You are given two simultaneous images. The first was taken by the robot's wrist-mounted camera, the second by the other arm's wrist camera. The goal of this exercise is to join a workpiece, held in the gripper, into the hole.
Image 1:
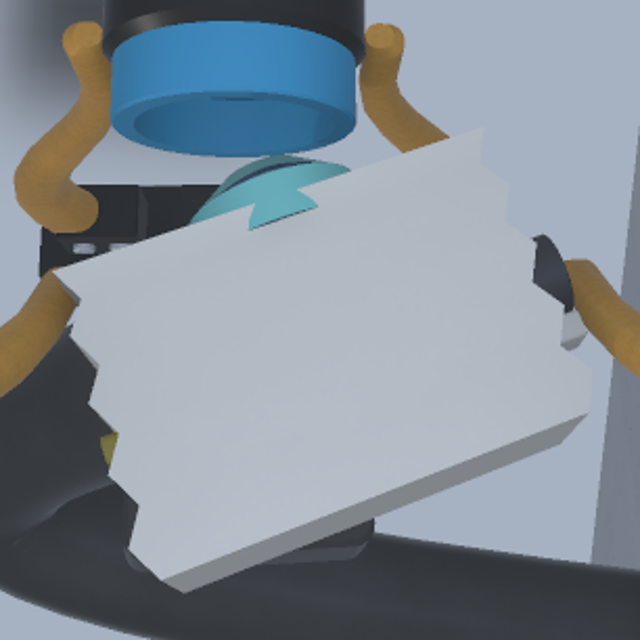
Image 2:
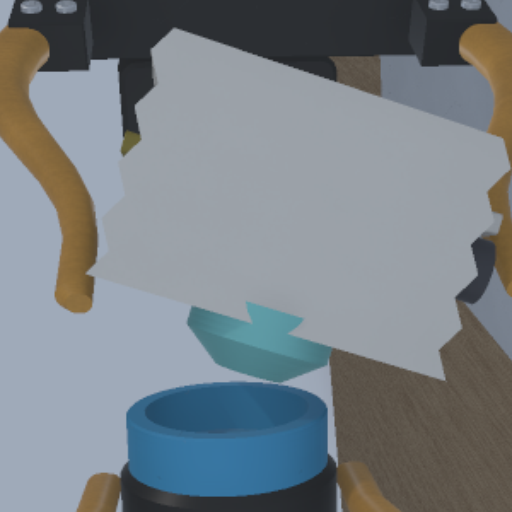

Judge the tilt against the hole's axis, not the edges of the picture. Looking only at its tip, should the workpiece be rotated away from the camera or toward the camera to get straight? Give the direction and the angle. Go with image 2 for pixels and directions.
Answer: Away from the camera, 10°
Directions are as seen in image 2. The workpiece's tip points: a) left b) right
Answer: a
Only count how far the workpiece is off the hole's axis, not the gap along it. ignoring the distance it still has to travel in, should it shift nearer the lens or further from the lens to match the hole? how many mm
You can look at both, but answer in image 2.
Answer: further from the lens, 2 mm
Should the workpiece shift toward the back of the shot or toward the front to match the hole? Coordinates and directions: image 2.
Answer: Toward the back
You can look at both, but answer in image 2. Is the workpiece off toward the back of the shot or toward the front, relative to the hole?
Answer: Toward the front
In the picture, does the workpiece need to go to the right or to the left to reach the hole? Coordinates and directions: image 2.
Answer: It needs to go to the left.
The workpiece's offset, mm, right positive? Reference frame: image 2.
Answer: 4 mm
